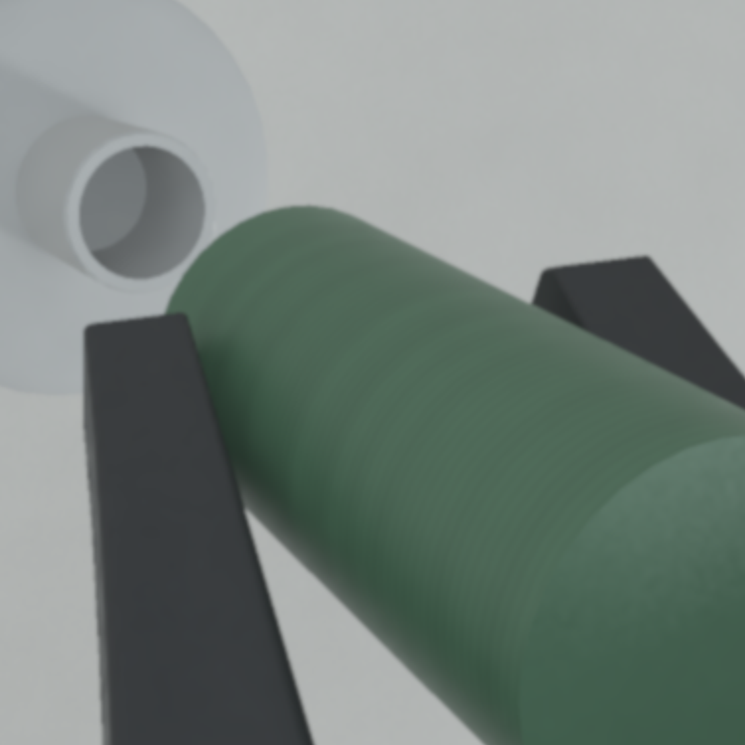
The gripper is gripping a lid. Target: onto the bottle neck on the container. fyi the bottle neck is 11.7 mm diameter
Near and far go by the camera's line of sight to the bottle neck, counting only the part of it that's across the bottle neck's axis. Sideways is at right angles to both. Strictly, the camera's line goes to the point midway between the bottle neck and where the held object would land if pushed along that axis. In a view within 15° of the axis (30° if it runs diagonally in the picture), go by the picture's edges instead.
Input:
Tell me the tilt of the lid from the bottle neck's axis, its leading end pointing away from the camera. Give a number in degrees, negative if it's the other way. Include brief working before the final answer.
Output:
Leading end at (288, 345)
30 mm back along its center line: (685, 630)
If it were straight, that would be at (673, 545)
The difference has a component of 47.9 px further from the camera
At about 23.39 px/mm, that's 47.9 / 23.39 = 2.0 mm
Its rear end leans asin(2.0 / 30) = 4° that way, so its leading end points nearer to the camera
=> -4
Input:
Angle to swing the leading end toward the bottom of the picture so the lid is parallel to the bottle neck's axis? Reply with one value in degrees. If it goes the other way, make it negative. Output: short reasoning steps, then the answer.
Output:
Leading end at (288, 345)
30 mm back along its center line: (685, 630)
If it were straight, that would be at (673, 545)
The difference has a component of 72.7 px toward the bottom of the picture
At about 28.09 px/mm, that's 72.7 / 28.09 = 2.6 mm
Its rear end leans asin(2.6 / 30) = 5° that way, so its leading end points toward the top of the picture
=> 5
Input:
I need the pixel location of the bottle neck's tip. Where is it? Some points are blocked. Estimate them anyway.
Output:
(142, 212)
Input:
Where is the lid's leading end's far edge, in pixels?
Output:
(400, 396)
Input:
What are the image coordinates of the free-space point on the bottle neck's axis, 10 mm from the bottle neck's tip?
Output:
(199, 236)
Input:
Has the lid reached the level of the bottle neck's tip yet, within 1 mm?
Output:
No
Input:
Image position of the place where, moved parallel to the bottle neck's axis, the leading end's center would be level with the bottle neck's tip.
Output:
(131, 263)
